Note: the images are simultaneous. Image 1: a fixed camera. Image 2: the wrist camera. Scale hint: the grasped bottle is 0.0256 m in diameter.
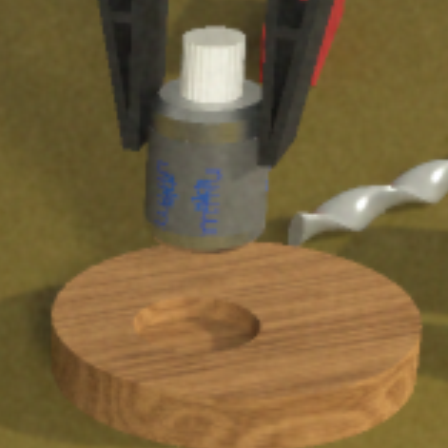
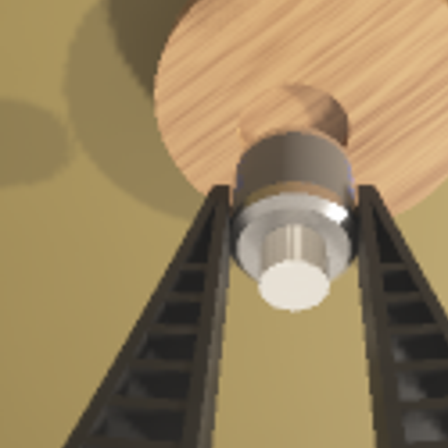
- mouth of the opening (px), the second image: (293, 131)
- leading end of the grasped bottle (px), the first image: (203, 233)
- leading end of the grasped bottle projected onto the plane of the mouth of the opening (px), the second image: (293, 125)
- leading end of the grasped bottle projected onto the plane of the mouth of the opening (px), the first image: (199, 321)
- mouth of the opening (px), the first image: (196, 324)
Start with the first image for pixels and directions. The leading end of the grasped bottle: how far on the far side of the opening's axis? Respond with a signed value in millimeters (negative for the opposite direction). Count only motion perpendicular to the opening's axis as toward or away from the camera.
2
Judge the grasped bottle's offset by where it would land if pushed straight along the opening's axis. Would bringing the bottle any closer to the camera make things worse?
No
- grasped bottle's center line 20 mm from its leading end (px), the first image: (208, 146)
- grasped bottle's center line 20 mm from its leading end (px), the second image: (293, 217)
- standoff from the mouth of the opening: 21 mm
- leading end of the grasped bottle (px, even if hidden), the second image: (293, 169)
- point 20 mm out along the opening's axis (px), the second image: (293, 172)
